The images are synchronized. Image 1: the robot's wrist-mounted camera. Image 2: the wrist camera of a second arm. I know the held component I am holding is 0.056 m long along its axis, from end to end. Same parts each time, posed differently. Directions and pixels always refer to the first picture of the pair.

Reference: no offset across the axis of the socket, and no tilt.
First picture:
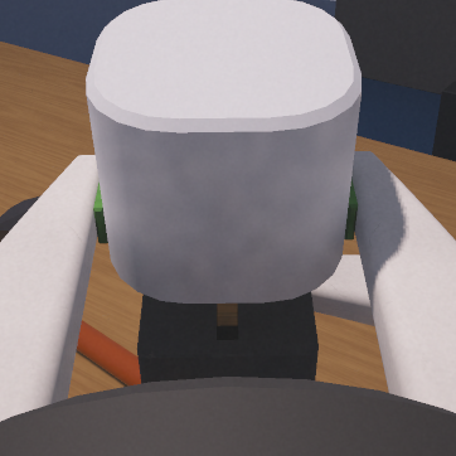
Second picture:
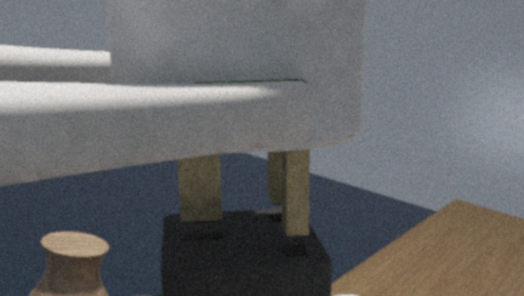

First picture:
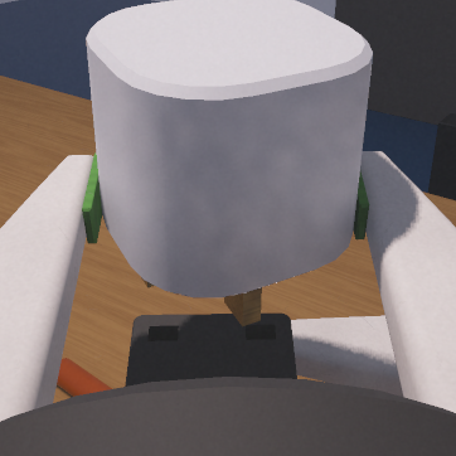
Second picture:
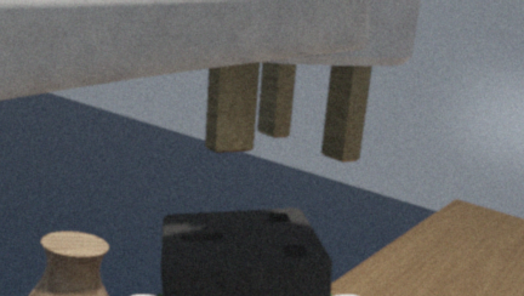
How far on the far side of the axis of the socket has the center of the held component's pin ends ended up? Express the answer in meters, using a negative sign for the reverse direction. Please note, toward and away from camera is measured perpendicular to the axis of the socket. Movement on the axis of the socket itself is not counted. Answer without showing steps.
0.005
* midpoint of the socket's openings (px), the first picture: [211, 366]
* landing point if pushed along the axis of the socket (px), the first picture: [225, 349]

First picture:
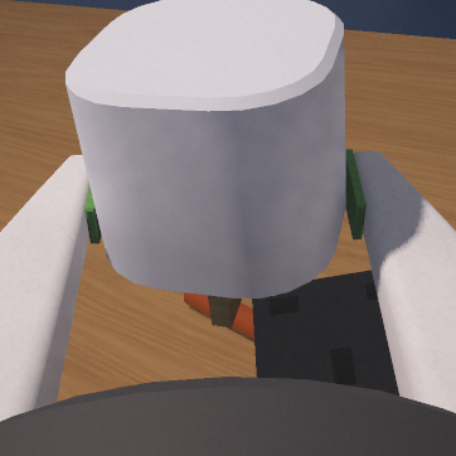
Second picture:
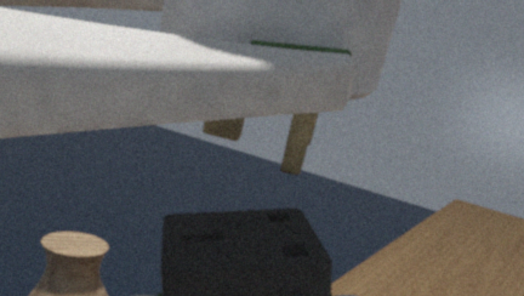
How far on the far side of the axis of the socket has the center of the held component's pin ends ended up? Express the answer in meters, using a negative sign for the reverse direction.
0.008
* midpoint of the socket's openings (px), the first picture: [337, 334]
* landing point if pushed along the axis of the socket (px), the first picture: [251, 326]

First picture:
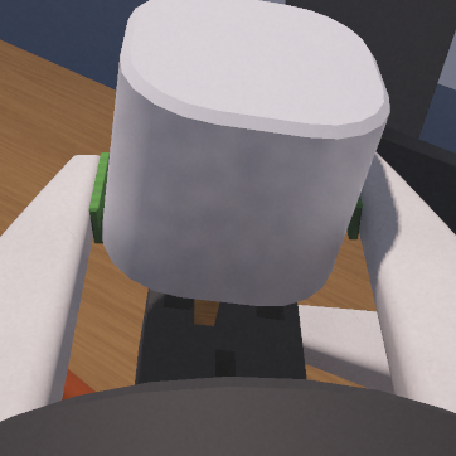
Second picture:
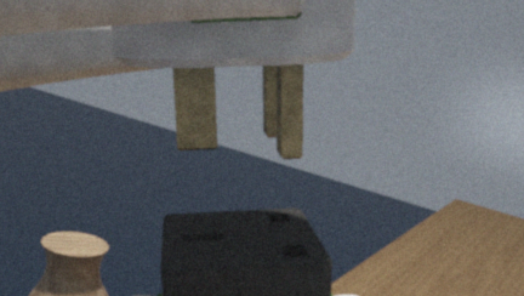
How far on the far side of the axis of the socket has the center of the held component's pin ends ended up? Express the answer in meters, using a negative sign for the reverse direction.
-0.001
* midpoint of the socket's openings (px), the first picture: [225, 338]
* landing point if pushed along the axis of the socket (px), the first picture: [192, 334]

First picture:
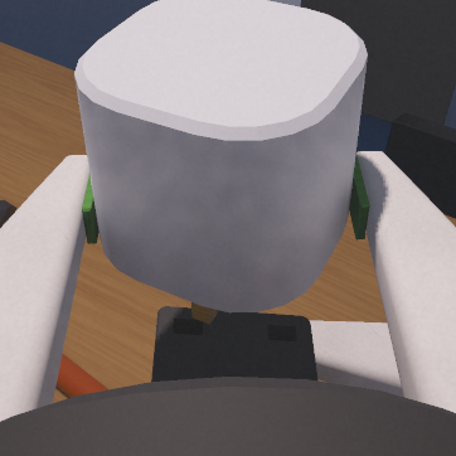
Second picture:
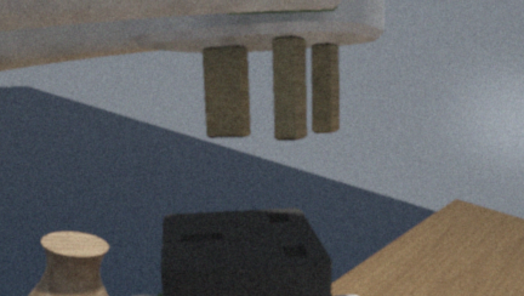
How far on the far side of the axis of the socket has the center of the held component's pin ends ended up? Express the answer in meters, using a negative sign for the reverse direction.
0.005
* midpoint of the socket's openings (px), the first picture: [236, 363]
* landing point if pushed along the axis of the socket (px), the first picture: [217, 342]

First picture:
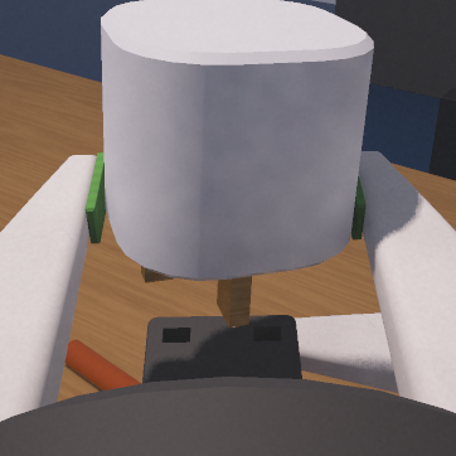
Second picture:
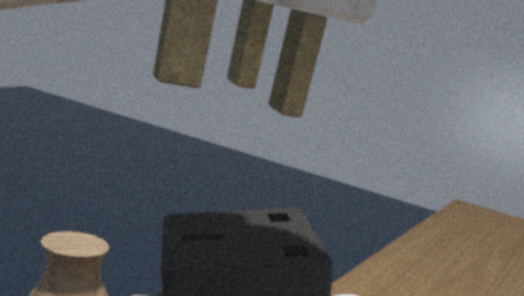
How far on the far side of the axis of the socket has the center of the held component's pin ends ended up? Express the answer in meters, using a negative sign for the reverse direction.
-0.004
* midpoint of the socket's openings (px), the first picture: [222, 367]
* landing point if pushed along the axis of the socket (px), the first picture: [222, 381]
